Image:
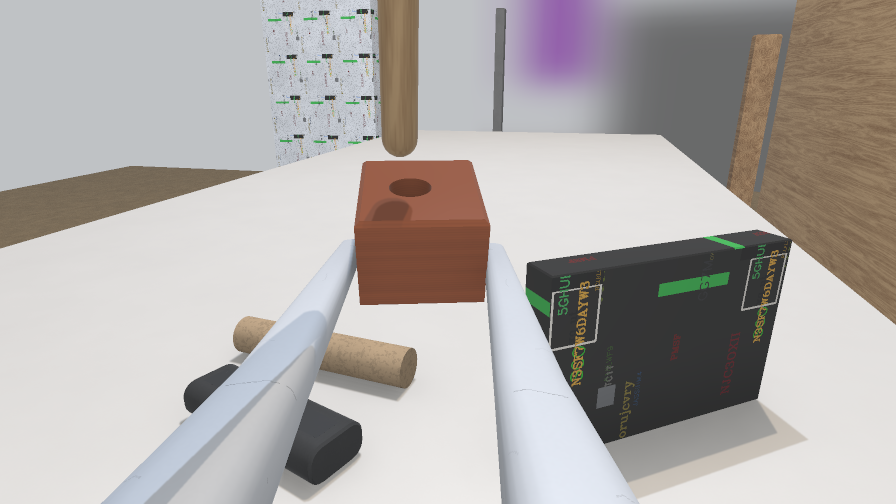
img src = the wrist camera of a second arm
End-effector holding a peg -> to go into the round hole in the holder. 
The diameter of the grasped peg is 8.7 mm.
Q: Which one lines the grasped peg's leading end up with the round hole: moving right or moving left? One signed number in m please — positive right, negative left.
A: 0.0025

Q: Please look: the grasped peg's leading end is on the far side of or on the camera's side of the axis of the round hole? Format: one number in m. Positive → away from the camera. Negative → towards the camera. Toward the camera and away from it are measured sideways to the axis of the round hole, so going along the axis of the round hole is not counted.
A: -0.0017

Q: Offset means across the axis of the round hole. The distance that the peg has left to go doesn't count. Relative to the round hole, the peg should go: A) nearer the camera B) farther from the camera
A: B
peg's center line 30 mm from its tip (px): x=398, y=24
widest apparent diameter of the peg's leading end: 16 px
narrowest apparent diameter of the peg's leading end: 7 px
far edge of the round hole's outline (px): x=409, y=178
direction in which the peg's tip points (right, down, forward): [-0.03, 0.82, 0.57]
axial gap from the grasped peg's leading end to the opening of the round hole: 0.0095 m
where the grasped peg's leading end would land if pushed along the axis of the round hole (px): x=400, y=190
